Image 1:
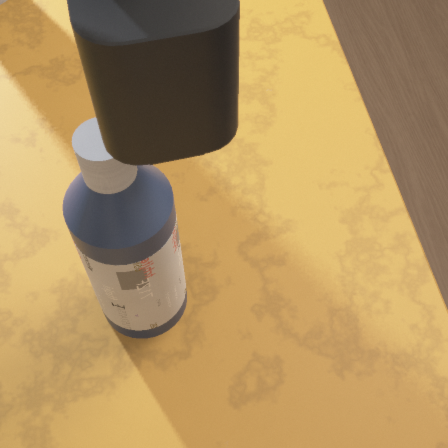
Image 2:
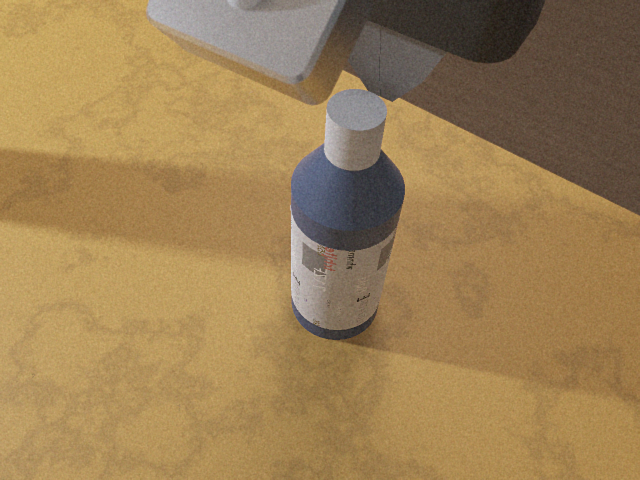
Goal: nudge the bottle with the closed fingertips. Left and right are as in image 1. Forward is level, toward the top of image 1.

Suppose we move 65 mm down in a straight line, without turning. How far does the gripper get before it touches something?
About 32 mm
